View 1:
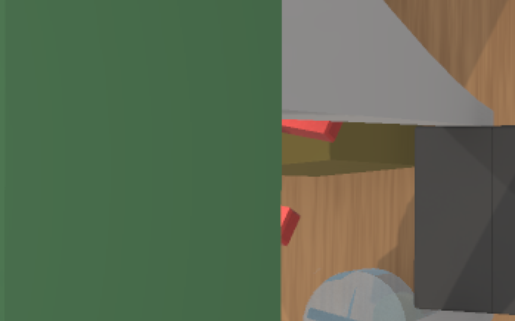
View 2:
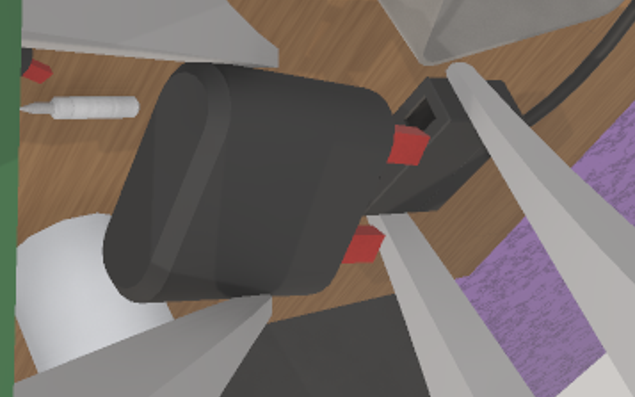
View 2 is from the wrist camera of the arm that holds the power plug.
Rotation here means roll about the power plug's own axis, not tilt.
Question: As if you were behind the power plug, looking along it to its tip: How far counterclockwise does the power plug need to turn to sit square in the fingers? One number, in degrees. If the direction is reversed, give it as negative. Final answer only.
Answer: +25
